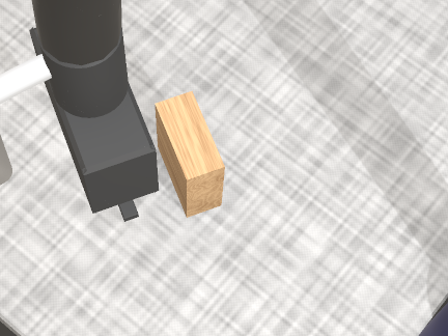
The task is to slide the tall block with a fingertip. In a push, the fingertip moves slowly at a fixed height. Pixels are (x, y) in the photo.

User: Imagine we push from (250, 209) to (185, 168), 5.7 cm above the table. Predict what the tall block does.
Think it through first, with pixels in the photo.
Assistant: In the photo, it goes mostly left.
The center of mass is at (189, 156). Projected to the push's height, it's at (189, 143).
The push's line passes below the center of mass.
Pushing left, below the center of mass, turns it clockwise.
Answer: It slides, and turns clockwise by about 15° (seen from above).
